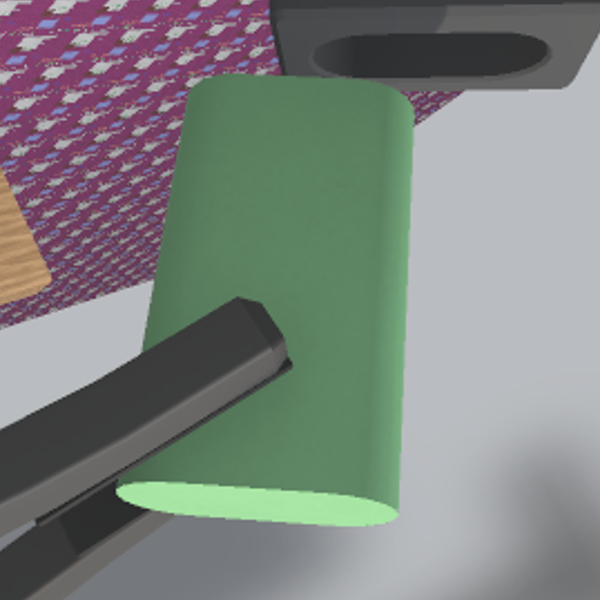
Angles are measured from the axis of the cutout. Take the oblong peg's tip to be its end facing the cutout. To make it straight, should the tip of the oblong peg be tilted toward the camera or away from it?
The tip should be tilted 15° toward the camera.
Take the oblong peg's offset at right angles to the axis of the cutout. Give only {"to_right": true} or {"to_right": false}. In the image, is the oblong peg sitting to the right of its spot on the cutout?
{"to_right": false}
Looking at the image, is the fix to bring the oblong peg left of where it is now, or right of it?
The fix is to bring it right.
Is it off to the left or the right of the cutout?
left
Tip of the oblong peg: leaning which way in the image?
Right
